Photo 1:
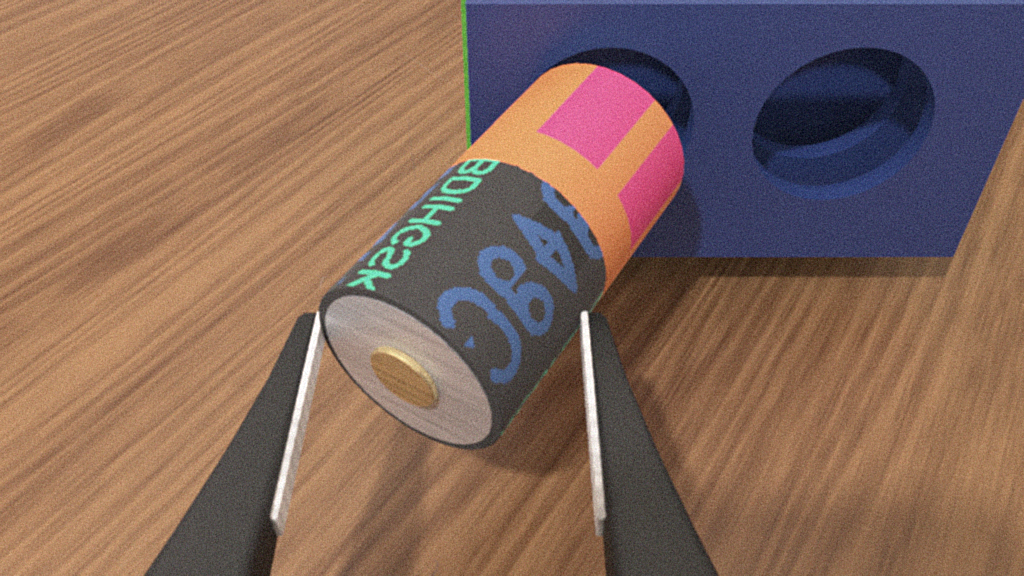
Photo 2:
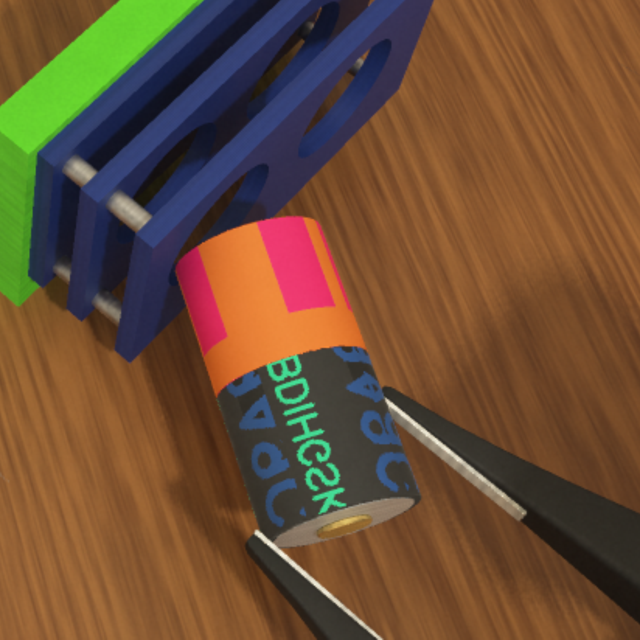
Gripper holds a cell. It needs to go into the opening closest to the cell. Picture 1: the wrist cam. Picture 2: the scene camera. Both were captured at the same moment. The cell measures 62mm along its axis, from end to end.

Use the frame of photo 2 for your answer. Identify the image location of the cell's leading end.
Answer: (247, 248)

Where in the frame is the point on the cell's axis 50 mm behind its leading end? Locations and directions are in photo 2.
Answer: (324, 470)

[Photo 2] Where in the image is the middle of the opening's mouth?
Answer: (219, 225)

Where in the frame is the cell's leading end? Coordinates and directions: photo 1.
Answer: (601, 143)

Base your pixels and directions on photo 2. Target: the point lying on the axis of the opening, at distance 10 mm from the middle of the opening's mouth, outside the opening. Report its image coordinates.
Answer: (254, 253)

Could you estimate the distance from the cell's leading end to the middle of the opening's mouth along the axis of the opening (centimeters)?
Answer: 0.87 cm

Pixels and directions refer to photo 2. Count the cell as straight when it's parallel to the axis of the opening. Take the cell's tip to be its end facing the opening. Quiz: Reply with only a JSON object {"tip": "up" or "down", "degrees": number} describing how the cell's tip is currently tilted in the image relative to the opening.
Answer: {"tip": "up", "degrees": 31}

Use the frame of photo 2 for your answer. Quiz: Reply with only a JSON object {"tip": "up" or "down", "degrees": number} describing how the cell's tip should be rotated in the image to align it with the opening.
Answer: {"tip": "down", "degrees": 31}

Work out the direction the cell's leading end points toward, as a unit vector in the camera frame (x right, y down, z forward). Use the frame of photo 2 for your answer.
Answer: [-0.24, -0.85, 0.46]

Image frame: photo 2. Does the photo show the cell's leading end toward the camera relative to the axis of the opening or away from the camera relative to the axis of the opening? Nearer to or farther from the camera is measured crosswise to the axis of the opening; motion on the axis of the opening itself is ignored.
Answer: toward

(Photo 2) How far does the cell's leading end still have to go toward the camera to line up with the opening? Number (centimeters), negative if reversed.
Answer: -0.28

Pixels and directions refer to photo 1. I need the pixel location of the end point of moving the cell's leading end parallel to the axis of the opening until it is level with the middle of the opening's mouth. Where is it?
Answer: (598, 117)

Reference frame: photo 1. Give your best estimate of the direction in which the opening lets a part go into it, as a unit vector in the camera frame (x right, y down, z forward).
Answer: [0.00, -0.68, 0.73]

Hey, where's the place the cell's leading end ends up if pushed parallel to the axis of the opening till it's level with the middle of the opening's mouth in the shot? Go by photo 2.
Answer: (216, 224)

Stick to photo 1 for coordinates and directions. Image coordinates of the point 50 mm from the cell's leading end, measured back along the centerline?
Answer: (448, 323)

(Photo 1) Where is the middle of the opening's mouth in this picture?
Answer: (604, 128)

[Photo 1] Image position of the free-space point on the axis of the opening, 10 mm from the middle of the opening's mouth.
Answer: (608, 158)

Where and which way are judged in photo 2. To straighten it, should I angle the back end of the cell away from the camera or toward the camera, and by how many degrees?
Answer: Away from the camera, 10 degrees

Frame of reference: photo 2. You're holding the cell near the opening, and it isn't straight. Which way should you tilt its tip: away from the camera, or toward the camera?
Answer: toward

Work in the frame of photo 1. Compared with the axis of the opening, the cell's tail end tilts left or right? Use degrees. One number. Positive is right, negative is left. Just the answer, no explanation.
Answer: -32

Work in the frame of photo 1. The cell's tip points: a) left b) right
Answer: b
